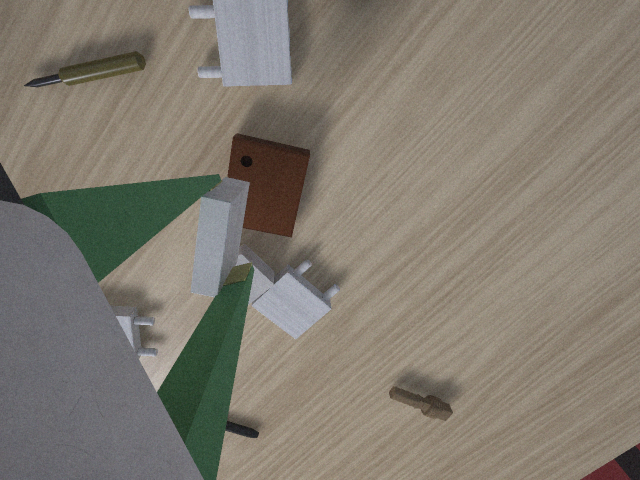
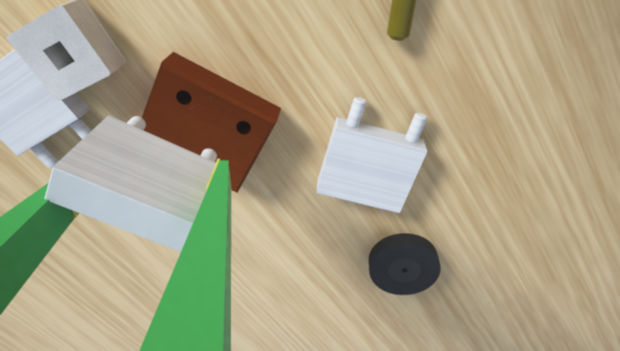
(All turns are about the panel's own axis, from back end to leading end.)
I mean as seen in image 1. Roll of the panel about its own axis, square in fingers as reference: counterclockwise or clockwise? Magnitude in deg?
28 degrees clockwise
